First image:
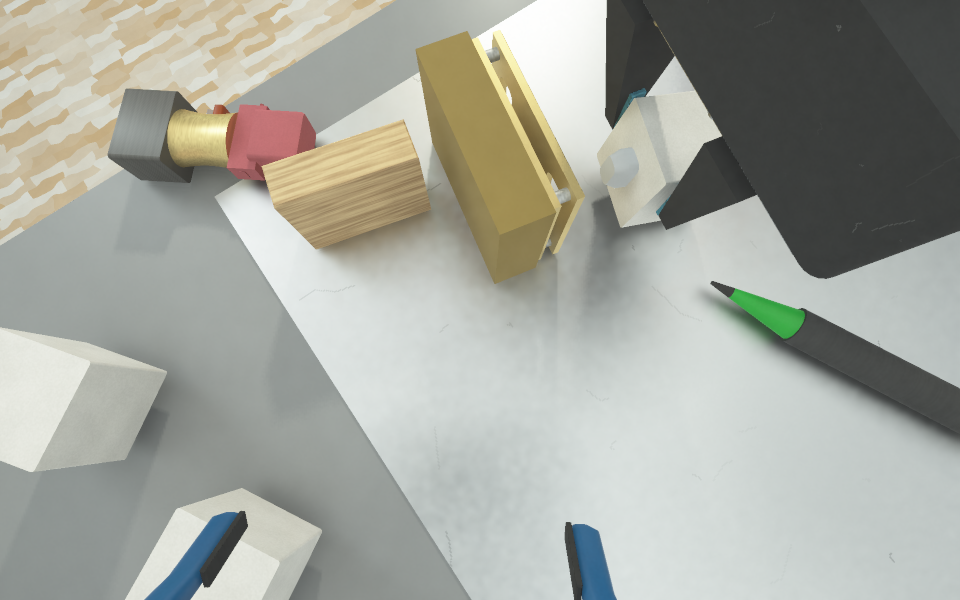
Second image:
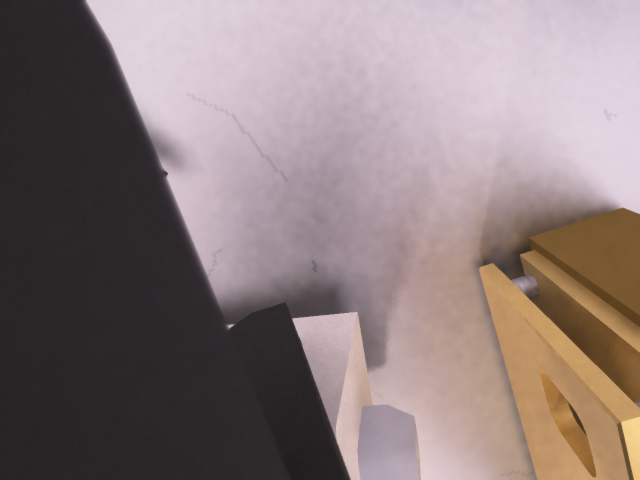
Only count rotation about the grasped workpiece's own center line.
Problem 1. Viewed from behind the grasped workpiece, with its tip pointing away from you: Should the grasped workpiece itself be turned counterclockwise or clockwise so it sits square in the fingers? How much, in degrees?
Clockwise, 1°
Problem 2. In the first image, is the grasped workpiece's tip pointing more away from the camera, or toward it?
Toward
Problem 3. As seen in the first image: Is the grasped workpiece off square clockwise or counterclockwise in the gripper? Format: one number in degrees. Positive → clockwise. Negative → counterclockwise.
1
